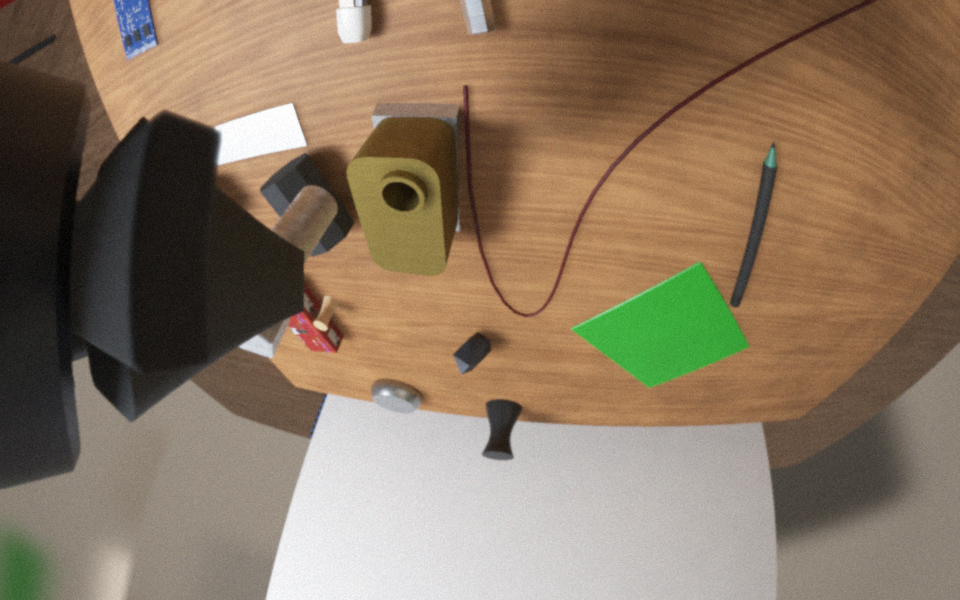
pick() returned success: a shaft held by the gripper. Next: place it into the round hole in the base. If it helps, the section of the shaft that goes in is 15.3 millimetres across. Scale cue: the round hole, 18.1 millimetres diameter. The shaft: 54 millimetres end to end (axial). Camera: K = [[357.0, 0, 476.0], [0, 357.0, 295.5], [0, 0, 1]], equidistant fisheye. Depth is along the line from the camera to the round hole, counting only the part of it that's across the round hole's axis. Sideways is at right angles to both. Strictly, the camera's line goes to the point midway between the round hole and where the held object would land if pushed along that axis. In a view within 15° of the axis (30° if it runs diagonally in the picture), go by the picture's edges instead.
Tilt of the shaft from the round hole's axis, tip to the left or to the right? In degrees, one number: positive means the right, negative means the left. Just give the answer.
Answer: 2.9
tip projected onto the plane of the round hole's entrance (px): (358, 143)
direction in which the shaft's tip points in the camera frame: [0.19, -0.80, 0.57]
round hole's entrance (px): (400, 197)
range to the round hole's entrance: 16.7 cm
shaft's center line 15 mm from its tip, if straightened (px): (299, 233)
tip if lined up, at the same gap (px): (373, 260)
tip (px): (318, 202)
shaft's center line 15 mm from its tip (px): (297, 232)
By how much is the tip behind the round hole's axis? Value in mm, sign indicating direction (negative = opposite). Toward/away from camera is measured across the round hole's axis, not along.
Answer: -16
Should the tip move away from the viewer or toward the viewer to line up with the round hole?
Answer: away
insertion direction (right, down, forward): [0.15, -0.82, 0.56]
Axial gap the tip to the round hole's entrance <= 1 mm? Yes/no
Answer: no
